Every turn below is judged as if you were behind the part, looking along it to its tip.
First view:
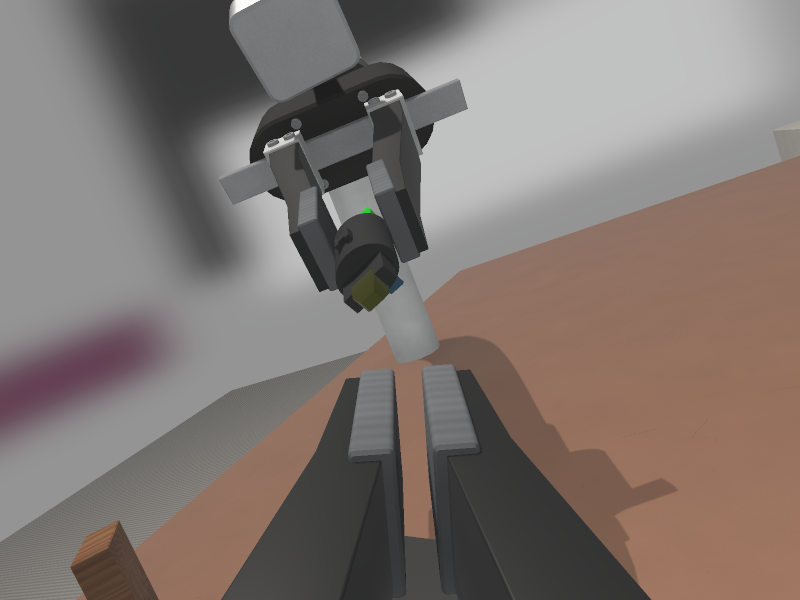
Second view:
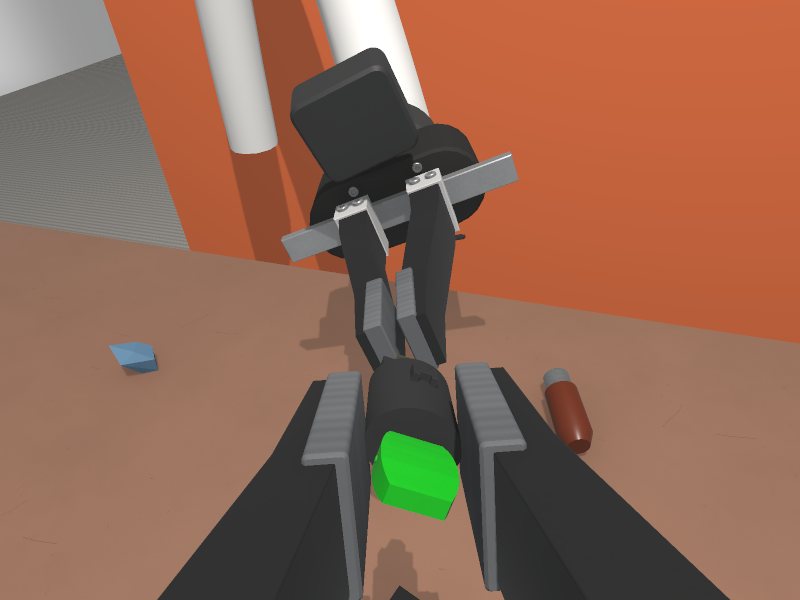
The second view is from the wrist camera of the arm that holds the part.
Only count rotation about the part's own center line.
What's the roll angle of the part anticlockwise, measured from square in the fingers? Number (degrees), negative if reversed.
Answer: -23
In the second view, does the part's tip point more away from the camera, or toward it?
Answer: Away
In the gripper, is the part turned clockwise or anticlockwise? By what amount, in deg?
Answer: Clockwise, 23°
